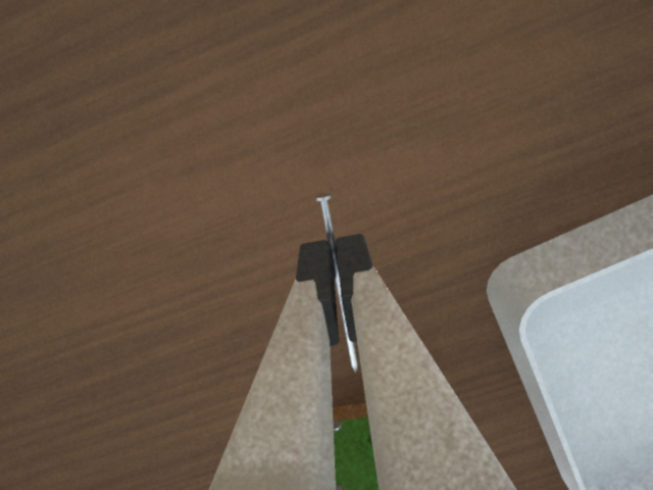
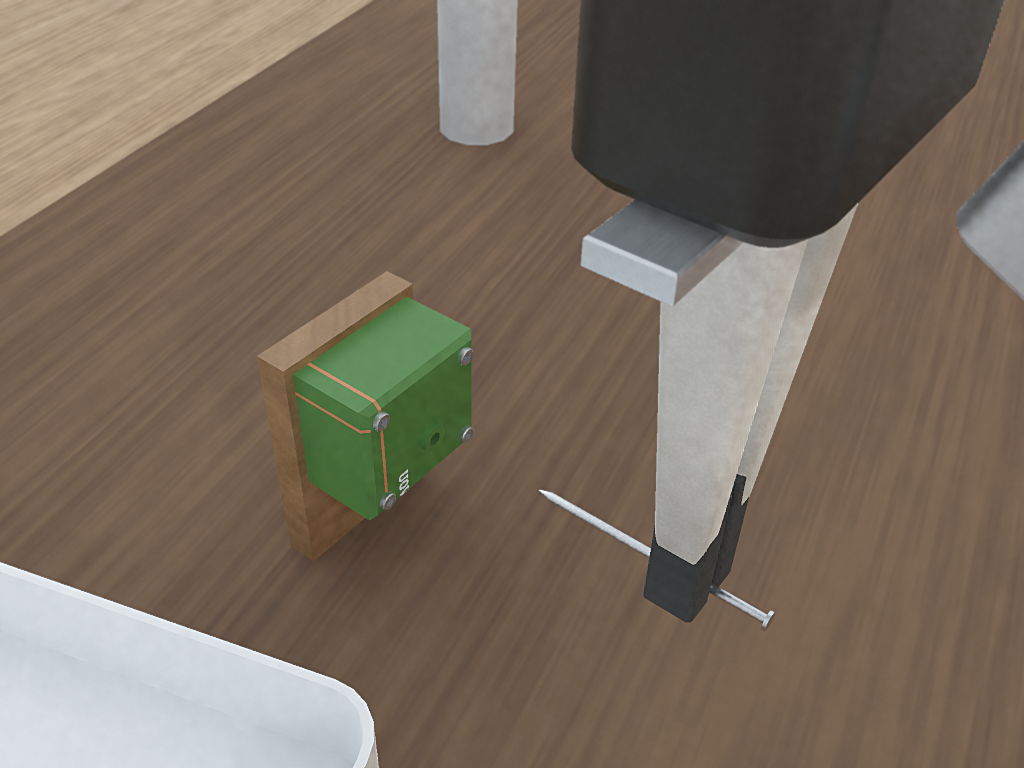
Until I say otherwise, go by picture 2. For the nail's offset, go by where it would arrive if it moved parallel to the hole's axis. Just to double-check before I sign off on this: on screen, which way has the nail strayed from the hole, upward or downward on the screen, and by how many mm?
Upward, 2.1 mm
